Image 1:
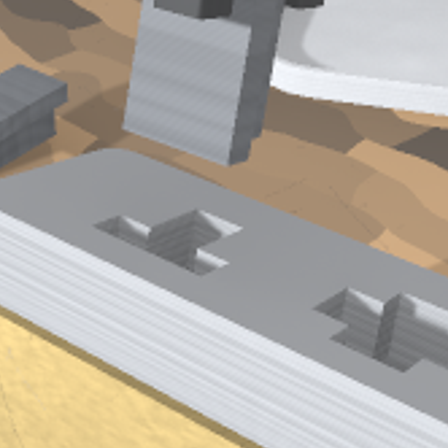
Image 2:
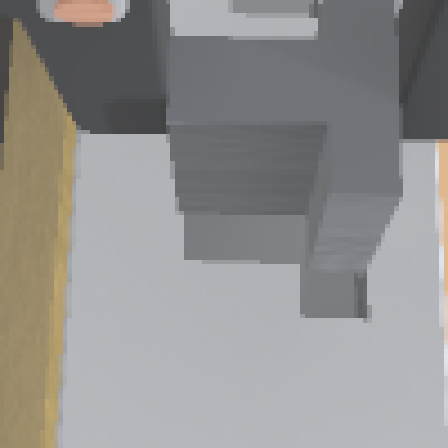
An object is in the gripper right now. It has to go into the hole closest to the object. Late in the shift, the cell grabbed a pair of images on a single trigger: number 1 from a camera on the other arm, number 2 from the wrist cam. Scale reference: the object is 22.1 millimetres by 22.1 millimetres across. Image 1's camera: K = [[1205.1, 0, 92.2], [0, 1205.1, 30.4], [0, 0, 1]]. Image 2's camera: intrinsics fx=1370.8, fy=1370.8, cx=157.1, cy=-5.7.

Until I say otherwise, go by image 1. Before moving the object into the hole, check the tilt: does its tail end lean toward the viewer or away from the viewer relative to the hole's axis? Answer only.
away
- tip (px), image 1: (208, 138)
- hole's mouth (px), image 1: (183, 233)
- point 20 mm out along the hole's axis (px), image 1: (200, 130)
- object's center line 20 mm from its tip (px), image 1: (226, 30)
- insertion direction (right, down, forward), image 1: [-0.14, 0.96, 0.24]
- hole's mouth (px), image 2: (275, 224)
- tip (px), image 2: (270, 180)
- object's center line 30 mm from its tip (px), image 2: (280, 102)
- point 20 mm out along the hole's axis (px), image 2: (288, 181)
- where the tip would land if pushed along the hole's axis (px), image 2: (260, 219)
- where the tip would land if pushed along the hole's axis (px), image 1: (192, 232)
